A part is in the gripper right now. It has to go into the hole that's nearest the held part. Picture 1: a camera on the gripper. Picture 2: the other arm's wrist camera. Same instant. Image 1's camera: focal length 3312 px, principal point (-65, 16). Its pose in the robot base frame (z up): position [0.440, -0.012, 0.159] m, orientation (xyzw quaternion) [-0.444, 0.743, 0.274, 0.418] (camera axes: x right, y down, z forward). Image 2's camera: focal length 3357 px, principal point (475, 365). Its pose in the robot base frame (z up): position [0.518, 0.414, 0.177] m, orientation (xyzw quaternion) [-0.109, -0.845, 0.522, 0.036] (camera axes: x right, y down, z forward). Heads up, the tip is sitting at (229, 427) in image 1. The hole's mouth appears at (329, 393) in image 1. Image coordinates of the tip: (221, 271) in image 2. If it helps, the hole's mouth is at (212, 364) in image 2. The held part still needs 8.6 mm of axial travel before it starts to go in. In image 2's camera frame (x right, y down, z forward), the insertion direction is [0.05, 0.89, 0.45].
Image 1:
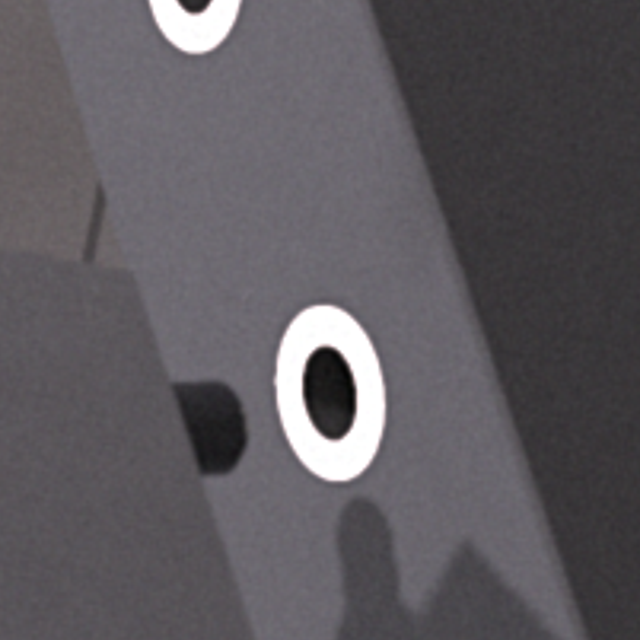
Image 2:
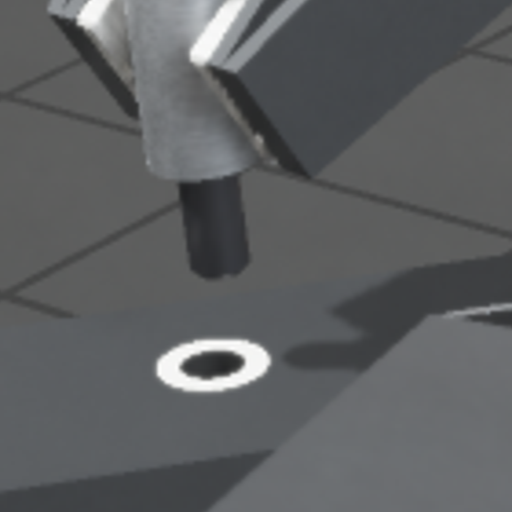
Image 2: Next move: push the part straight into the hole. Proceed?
Not yet. Swing the part's tail end 2.1° to the right and 2.1° nearer to the camera, pivoting on its tip. Shift the part 1.6 mm to the left and 1.3 mm nearer to the camera. Then push it straight in.
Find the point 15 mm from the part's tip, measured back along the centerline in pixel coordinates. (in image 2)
(199, 116)
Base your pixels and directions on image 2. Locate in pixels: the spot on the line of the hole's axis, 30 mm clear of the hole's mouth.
(181, 56)
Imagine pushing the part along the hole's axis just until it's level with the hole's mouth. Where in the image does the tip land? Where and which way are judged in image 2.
(229, 356)
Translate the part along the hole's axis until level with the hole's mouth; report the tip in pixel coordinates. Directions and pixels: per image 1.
(348, 413)
